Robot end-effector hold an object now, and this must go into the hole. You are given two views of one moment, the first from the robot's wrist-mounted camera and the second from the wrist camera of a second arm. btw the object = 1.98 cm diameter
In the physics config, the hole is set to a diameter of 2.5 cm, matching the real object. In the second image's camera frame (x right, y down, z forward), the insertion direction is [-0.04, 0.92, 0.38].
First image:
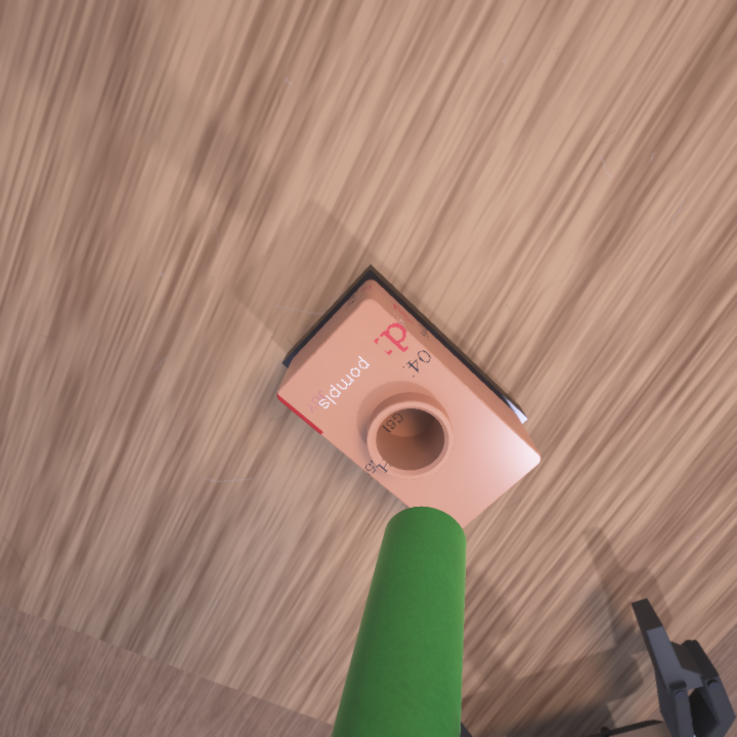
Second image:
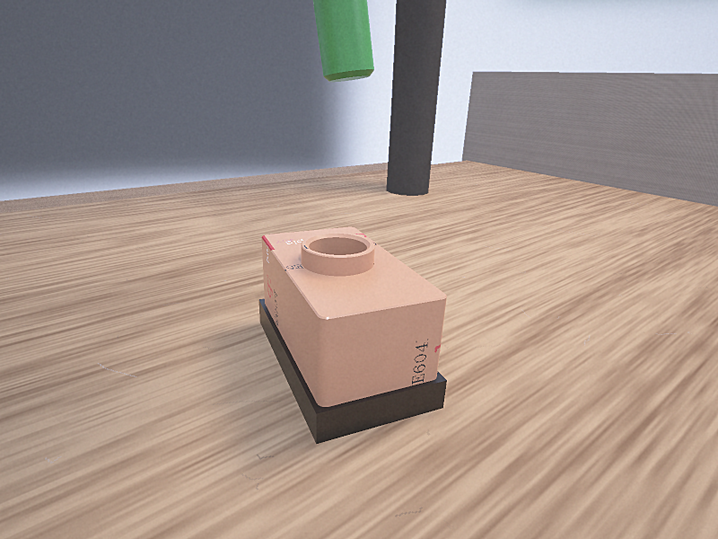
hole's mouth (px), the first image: [410, 441]
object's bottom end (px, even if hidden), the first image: [425, 536]
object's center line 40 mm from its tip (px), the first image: [404, 679]
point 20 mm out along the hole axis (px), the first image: [413, 470]
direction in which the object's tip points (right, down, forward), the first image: [0.16, -0.34, 0.93]
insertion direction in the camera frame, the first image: [-0.01, -0.34, 0.94]
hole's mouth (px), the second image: [338, 243]
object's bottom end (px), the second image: [349, 79]
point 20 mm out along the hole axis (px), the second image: [339, 197]
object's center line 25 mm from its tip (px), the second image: [340, 6]
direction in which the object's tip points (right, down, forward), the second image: [0.12, 0.94, 0.33]
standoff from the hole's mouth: 6.50 cm
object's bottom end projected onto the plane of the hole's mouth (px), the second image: [345, 238]
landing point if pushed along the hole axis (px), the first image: [410, 422]

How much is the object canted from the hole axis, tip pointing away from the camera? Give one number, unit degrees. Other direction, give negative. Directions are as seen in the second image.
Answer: -4

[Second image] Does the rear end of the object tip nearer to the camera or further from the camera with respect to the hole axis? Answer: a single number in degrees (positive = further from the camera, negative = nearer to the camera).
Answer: 4

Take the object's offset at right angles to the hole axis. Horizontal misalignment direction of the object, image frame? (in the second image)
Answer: right

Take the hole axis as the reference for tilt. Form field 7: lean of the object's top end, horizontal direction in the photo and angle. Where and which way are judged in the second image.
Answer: Left, 9°

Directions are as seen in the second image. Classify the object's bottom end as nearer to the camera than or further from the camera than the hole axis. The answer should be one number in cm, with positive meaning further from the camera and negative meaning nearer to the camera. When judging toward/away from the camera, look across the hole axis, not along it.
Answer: 0.71

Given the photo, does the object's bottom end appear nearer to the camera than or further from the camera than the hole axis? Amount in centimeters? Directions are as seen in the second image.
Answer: further, 0.71 cm
